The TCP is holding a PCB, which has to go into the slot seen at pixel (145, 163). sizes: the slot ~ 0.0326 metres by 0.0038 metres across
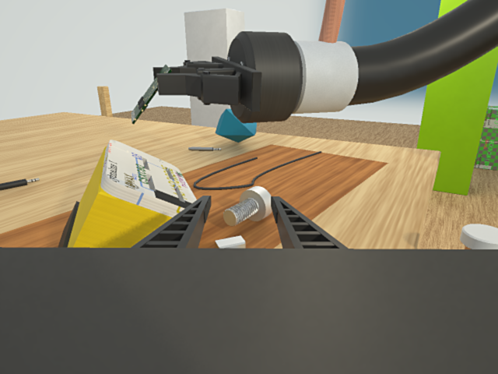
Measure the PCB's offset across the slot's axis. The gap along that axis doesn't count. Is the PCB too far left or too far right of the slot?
left
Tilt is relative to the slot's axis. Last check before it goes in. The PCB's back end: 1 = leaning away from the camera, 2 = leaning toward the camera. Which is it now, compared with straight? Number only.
2
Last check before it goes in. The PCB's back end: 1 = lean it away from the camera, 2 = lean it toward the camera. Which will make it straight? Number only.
1
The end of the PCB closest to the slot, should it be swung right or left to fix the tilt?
It should be swung right.
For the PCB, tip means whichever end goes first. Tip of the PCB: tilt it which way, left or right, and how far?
10° to the right
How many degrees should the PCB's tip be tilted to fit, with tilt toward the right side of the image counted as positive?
10°
